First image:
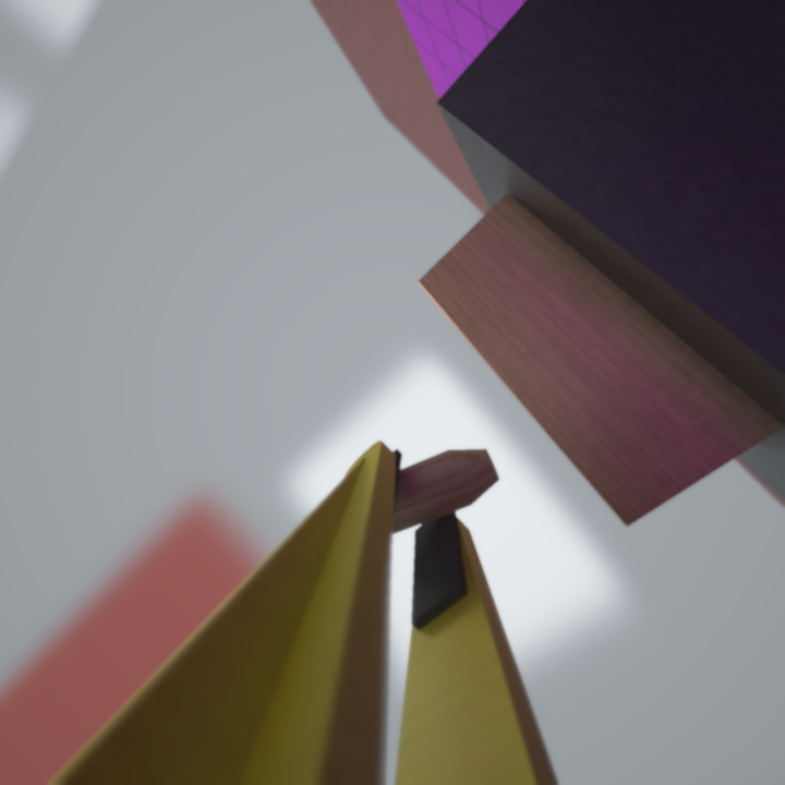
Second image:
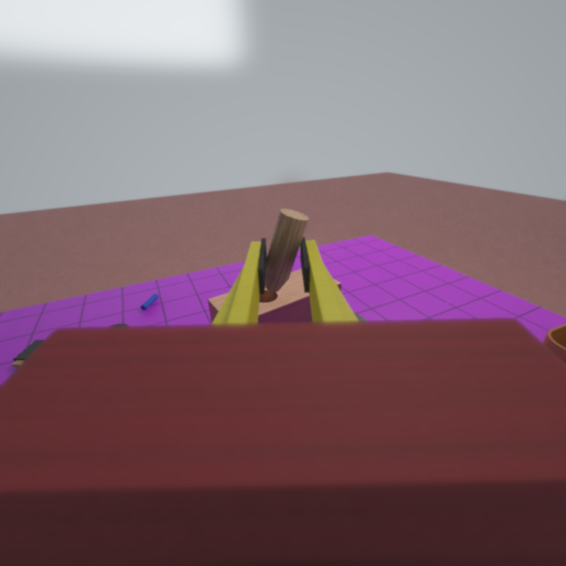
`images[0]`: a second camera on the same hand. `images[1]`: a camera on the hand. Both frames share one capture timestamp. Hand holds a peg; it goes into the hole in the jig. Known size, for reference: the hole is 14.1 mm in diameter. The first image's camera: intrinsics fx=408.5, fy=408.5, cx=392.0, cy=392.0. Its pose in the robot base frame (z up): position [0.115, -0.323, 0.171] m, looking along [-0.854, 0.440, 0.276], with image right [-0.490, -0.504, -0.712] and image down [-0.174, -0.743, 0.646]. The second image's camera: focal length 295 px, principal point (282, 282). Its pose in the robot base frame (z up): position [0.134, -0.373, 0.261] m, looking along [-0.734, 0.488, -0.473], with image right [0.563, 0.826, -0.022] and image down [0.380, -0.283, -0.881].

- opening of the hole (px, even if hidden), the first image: (540, 420)
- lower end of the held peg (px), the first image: (492, 464)
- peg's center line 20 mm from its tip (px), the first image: (410, 496)
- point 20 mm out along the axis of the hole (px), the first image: (477, 469)
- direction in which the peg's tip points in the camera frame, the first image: [0.88, -0.41, -0.23]
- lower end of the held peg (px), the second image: (272, 288)
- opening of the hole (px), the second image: (265, 296)
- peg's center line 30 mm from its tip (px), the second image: (289, 231)
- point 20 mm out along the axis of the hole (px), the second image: (263, 263)
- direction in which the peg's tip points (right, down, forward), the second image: [-0.27, 0.85, 0.46]
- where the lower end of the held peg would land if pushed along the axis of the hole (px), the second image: (273, 309)
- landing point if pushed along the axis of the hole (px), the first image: (540, 427)
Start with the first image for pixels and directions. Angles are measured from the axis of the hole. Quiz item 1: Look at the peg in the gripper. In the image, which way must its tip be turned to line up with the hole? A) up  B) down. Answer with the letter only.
A
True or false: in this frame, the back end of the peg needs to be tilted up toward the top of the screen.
False
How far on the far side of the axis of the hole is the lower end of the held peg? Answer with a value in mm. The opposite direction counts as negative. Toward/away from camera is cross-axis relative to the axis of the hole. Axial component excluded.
-14.6
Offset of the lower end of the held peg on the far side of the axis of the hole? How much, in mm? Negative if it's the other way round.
-14.6
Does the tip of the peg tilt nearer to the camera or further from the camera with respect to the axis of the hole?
further
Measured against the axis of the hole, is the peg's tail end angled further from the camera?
no
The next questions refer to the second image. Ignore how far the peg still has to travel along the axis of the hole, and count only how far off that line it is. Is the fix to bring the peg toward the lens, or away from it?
Away from the lens, 14.2 mm.
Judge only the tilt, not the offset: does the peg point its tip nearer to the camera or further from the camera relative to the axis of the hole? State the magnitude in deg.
further, 1°
